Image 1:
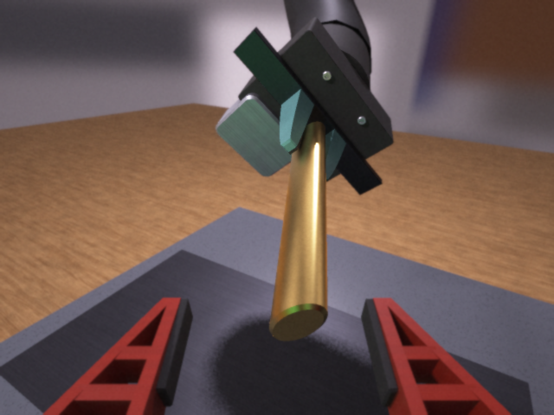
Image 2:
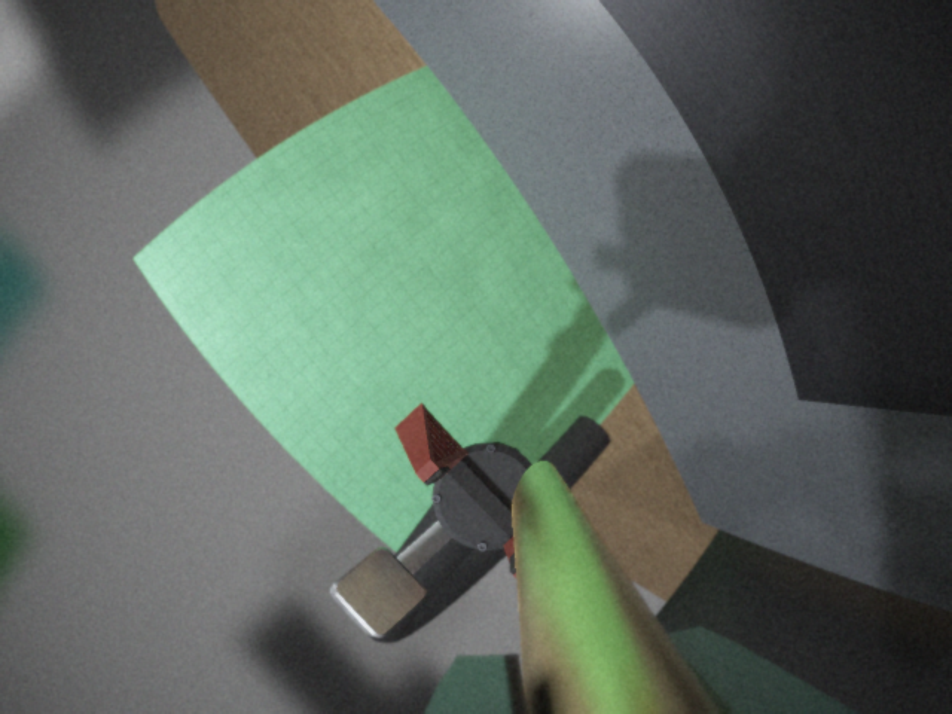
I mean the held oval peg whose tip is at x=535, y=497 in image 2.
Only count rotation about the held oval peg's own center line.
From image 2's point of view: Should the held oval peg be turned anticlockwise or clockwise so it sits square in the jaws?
Anticlockwise
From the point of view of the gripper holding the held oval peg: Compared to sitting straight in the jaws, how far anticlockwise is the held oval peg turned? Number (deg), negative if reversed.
-17
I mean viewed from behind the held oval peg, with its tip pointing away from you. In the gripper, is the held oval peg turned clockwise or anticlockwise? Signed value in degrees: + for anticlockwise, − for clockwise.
-17
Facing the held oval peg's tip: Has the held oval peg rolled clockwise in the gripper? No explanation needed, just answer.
No
